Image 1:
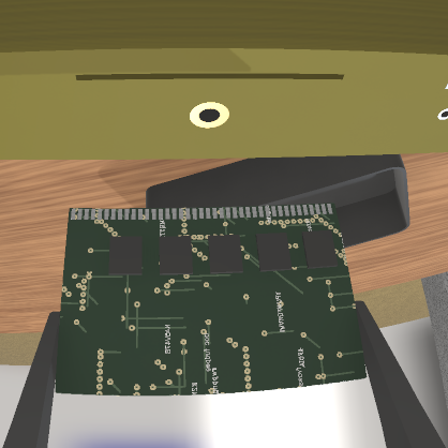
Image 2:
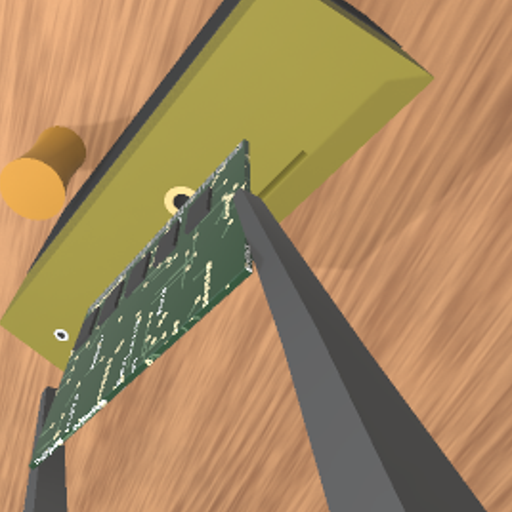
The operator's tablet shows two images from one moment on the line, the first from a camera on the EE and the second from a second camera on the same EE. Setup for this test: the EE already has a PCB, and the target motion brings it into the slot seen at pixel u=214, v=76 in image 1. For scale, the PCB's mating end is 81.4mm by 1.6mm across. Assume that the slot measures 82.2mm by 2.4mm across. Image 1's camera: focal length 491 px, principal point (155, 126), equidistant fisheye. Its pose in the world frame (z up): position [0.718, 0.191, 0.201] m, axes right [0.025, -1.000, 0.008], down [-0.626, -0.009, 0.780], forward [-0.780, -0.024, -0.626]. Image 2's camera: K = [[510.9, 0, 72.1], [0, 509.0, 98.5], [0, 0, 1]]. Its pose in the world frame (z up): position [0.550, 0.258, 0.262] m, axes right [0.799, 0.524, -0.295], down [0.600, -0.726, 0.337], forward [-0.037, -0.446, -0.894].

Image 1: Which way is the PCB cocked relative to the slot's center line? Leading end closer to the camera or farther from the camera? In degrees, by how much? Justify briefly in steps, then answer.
If it were straight, the PCB would be seen about 61° from end-on
It's seen about 61° from end-on
Its tail end leans 61 - 61 = 0°
=> 0°
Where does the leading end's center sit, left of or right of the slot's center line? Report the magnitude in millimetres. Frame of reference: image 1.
6.4 mm left
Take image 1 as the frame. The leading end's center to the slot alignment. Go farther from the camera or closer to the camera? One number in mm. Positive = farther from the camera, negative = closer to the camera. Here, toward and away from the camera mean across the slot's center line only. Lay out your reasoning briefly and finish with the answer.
Image 1: leading end at (205, 208), slot at (214, 76)
Image 2: leading end at (159, 234), slot at (224, 232)
Let g be the gap along the axis, d the offset away from image 1's camera, and s the offset to the right in image 1
s ≈ -6.4 mm
In image 1 it looks 38.7 mm out along the axis: 0.72 g + 0.7 d + 0.02 s = 38.7
In image 2 it looks 3.0 mm out along the axis: 0.56 g - 0.38 d + 0.74 s = 3.0
Solving: g = 30.3 mm, d = 24.3 mm
=> -24.3
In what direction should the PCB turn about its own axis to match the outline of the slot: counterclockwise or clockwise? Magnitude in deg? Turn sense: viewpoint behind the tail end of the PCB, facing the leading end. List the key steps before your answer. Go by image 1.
Across its leading end, its midline runs from (75, 209) to (328, 203)
Matched to the slot, that would run from (75, 209) to (328, 203)
So it's rolled about 0°
=> 0°
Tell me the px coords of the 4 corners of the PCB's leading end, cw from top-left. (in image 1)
(75, 207), (328, 202), (327, 205), (76, 210)
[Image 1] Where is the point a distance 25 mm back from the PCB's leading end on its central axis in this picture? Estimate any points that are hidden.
(210, 286)
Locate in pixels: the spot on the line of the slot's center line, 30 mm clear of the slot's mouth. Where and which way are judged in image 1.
(223, 159)
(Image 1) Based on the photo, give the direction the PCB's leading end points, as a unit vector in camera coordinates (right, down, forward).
[-0.01, -0.78, 0.63]
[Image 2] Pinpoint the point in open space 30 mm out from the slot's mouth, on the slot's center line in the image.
(221, 288)
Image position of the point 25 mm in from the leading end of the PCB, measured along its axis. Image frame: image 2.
(145, 289)
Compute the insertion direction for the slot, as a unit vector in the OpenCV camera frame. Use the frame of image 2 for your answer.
[0.29, -0.34, 0.89]
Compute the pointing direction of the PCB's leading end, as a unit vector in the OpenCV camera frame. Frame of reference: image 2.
[0.29, -0.34, 0.89]
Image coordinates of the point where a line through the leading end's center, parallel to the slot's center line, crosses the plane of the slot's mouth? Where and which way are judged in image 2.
(171, 185)
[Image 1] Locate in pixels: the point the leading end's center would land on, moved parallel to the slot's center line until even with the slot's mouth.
(199, 128)
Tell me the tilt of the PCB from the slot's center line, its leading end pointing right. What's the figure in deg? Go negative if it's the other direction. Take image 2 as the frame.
0
